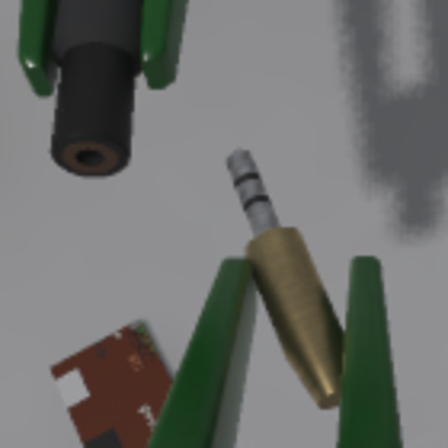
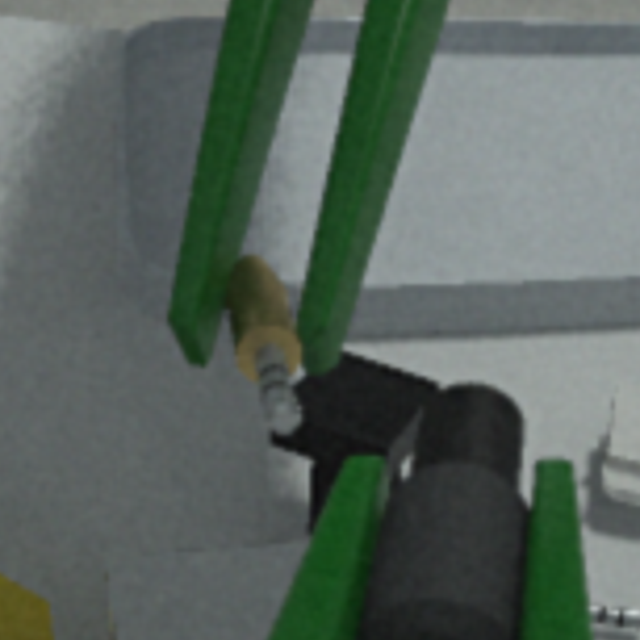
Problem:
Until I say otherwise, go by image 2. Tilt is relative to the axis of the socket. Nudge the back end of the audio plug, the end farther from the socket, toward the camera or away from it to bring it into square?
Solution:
Toward the camera
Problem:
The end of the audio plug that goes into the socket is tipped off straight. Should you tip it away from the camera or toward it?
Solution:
away
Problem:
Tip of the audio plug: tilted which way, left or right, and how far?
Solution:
17° to the right
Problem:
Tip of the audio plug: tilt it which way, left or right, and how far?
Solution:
17° to the left
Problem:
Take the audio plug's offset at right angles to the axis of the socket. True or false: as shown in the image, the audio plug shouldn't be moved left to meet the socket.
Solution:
True
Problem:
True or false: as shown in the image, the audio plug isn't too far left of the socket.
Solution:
False
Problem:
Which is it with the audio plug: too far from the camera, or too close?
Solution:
Too far from the camera, 6 mm.
